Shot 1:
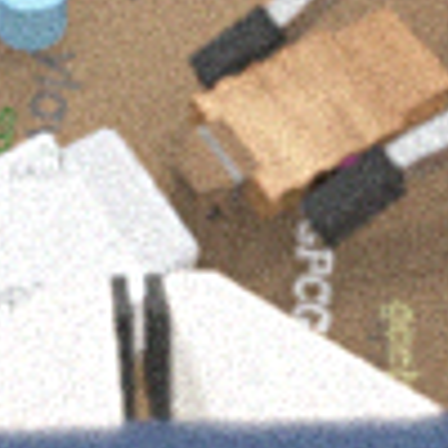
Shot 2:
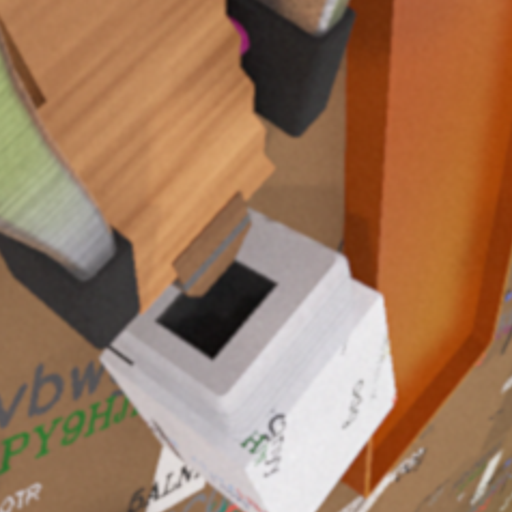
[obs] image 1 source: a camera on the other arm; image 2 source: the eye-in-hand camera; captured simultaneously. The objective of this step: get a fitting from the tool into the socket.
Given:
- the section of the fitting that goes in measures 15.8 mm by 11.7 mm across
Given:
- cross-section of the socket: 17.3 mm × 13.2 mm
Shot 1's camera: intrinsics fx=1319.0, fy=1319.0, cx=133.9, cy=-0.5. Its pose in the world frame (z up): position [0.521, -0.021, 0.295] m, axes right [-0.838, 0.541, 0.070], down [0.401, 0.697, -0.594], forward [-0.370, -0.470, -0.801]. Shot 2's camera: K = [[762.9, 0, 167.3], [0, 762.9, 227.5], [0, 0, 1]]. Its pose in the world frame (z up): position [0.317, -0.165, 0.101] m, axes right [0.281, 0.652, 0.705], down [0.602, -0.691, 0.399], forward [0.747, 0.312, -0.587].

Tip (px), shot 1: [184, 183]
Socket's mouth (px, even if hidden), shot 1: [142, 205]
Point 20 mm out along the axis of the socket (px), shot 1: [216, 165]
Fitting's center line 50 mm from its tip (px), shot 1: [356, 89]
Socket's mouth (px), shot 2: [215, 302]
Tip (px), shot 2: [204, 268]
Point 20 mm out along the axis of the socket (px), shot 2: [186, 236]
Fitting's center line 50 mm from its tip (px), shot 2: [100, 30]
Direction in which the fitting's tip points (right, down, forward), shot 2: [0.28, 0.60, 0.75]
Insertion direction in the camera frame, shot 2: [0.28, 0.60, 0.75]
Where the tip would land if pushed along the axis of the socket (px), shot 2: [219, 302]
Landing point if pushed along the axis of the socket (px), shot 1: [143, 205]
